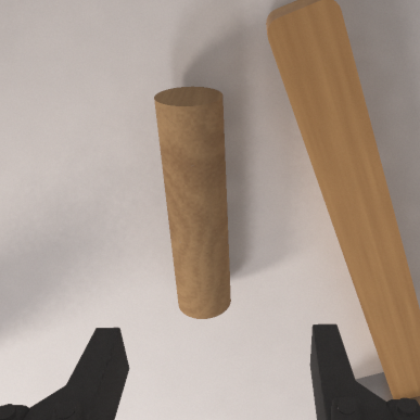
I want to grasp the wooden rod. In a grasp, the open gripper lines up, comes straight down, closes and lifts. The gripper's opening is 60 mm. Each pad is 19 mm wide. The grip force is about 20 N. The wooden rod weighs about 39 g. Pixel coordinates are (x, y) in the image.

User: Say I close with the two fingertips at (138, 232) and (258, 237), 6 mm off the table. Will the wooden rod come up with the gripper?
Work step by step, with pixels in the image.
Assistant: Way in: clear.
The fingers overlap it by 21 mm from their tips.
Width at the pads: 27 mm
Once gripped, the pads press on it head-on.
Weight: about 39 g
Center of mass: (197, 212), 18 mm horizontally from the middle of where it's gripped
The pads can hold that.
Answer: Yes
